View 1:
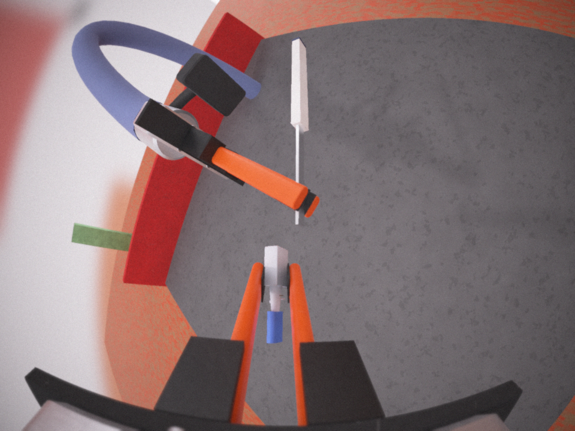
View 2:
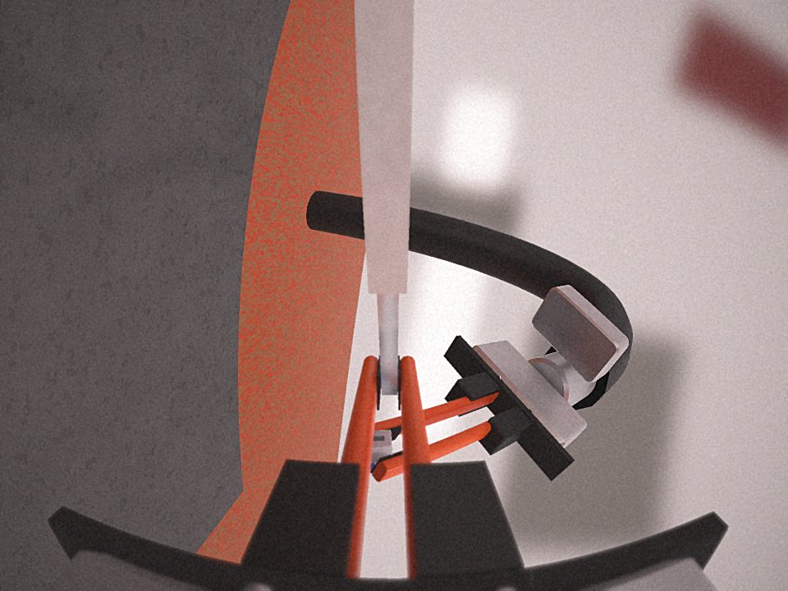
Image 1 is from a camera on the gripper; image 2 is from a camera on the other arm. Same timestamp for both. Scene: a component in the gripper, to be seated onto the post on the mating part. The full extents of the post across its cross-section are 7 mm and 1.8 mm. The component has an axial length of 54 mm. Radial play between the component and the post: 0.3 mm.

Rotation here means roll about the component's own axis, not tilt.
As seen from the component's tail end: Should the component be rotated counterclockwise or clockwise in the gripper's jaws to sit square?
Clockwise
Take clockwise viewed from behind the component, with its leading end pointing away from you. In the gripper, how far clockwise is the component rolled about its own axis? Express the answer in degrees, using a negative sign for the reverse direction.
-28
